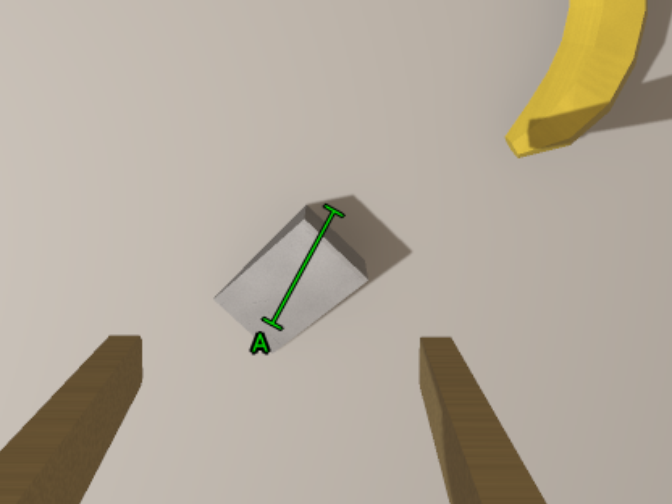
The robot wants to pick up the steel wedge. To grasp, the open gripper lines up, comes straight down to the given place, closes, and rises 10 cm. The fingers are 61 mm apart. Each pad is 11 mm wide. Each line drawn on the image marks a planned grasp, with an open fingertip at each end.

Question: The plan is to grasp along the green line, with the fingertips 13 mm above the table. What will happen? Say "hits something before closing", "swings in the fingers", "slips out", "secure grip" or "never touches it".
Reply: slips out
